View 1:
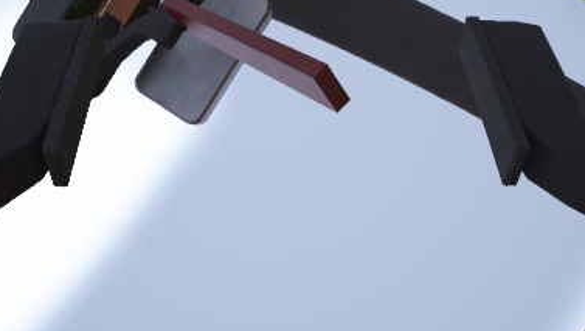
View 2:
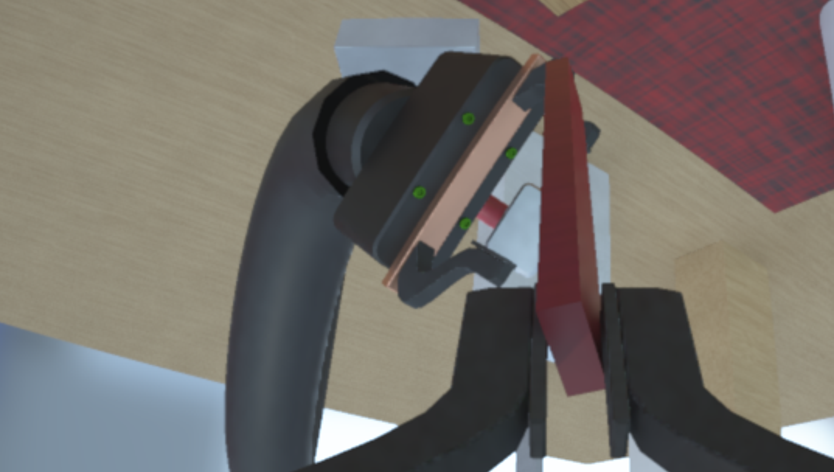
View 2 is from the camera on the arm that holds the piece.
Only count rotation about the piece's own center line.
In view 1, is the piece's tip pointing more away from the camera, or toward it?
toward

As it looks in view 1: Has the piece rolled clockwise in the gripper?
yes
